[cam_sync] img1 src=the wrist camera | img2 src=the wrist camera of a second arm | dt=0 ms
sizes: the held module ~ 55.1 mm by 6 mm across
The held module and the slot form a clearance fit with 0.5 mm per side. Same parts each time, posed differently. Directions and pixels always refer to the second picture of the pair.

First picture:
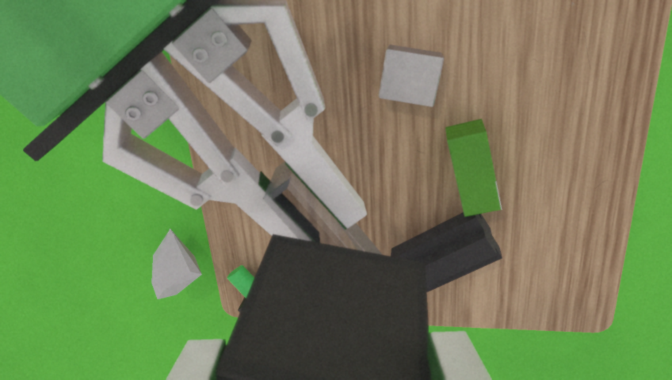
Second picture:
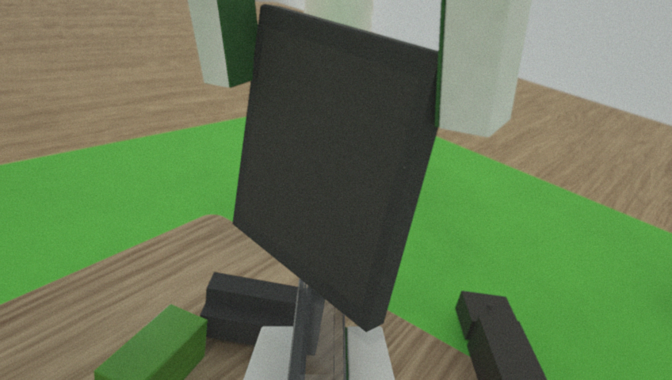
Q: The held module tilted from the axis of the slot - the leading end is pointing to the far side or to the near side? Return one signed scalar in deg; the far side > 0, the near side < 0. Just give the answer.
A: -3
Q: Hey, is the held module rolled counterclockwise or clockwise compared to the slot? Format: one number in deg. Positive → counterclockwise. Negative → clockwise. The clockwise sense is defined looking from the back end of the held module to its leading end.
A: 43
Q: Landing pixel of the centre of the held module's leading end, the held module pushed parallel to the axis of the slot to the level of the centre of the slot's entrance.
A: x=299, y=283

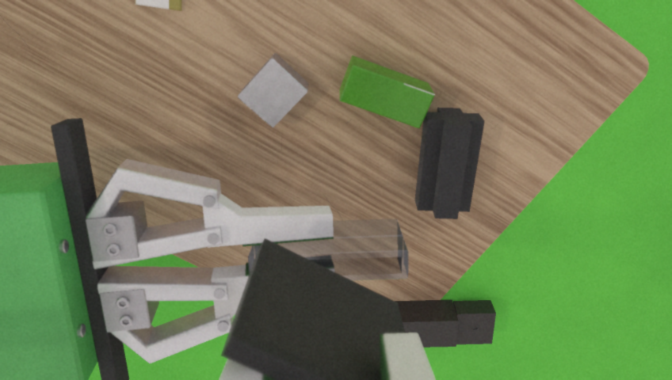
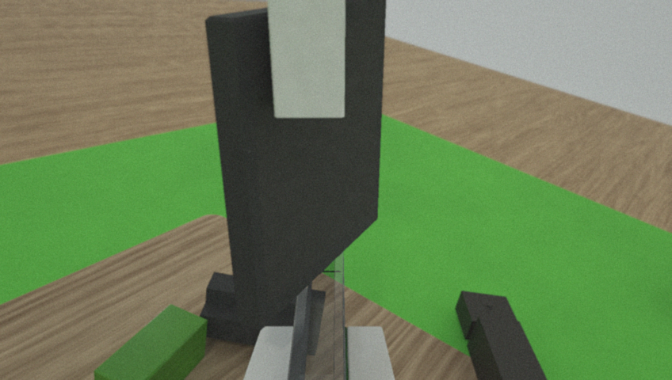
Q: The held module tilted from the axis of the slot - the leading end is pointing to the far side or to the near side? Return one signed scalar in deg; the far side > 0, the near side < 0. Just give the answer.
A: 0
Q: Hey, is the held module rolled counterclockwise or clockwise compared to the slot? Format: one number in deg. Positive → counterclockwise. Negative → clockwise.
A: -30
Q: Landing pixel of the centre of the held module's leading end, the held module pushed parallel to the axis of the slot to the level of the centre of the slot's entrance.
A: x=319, y=291

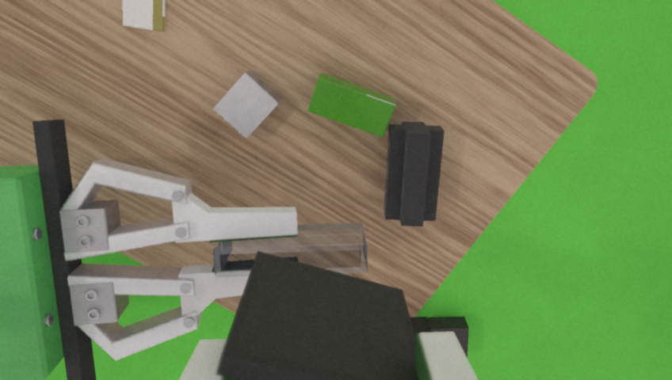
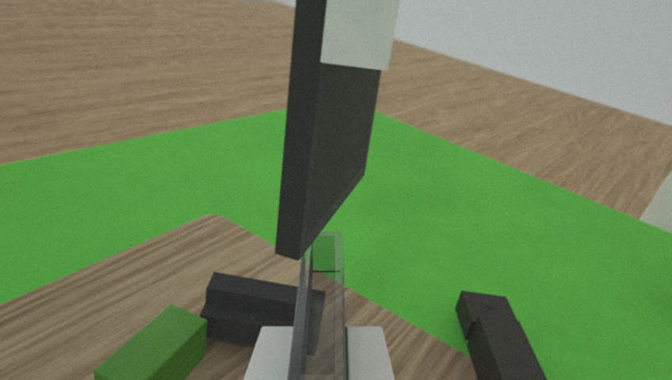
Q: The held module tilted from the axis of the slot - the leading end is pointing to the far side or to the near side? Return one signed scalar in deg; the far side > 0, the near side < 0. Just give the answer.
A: 0
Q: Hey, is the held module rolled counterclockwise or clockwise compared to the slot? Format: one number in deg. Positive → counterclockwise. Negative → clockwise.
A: -18
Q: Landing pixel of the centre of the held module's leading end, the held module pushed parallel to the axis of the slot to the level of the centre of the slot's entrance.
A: x=327, y=258
